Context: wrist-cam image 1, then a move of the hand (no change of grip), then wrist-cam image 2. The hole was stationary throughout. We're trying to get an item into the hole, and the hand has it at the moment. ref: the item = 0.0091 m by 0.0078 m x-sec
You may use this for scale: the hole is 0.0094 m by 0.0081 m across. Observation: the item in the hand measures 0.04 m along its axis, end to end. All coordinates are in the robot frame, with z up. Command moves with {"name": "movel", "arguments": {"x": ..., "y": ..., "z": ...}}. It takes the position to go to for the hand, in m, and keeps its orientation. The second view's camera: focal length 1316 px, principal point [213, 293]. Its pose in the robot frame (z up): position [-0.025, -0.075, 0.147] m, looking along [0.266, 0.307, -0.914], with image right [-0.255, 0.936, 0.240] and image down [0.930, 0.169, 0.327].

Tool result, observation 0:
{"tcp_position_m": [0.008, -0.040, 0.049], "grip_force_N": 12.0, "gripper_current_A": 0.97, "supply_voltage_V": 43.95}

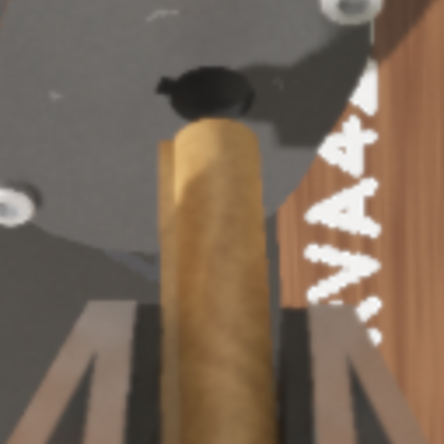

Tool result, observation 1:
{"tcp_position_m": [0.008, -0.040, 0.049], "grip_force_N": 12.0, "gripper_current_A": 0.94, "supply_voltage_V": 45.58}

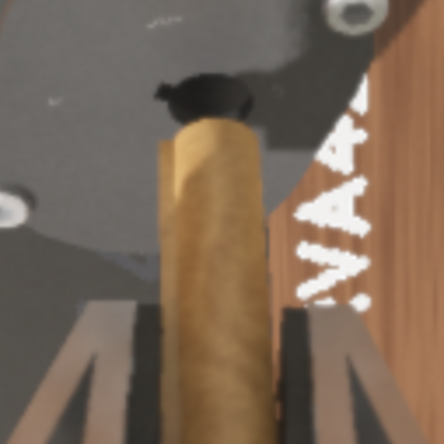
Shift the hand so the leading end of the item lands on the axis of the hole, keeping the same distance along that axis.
{"name": "movel", "arguments": {"x": 0.009, "y": -0.040, "z": 0.048}}
